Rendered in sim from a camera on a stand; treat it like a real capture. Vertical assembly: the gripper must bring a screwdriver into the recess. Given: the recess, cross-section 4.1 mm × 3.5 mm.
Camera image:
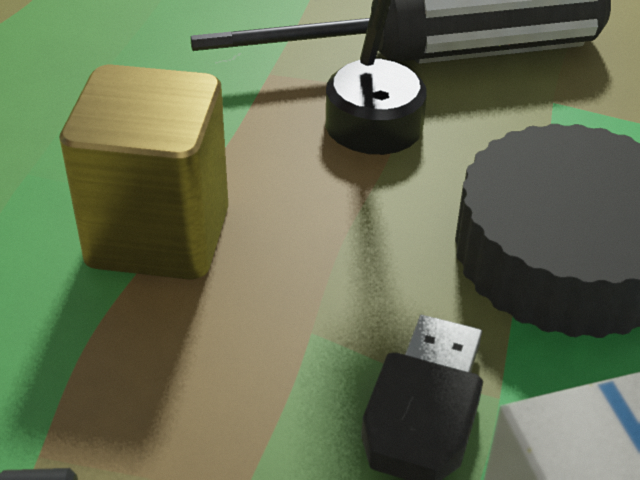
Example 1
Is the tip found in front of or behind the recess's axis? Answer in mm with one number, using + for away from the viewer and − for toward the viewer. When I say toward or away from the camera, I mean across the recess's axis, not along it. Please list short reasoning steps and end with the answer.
Tip at x=366, y=62, recess at x=381, y=95
Gap along the axis ≈ 2.1 mm
Pushed straight in, it lands at x=366, y=69
Its miss has a component of 24.5 px away from the viewer
Scale that way ≈ 2.54 px/mm
Offset = 24.5 / 2.54 = 9.6 mm
Final answer: 9.6
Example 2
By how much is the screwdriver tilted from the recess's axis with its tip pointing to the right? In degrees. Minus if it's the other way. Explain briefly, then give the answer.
Tip at x=366, y=62
10 mm back along its center line: x=376, y=25
If it were straight, that would be at x=368, y=25
The difference has a component of 7.4 px to the right
At about 4.44 px/mm, that's 7.4 / 4.44 = 1.7 mm
Its rear end leans asin(1.7 / 10) = 10° that way, so its tip points to the left
Final answer: -10
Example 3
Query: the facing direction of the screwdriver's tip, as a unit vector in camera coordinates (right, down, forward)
[-0.19, 0.71, 0.68]
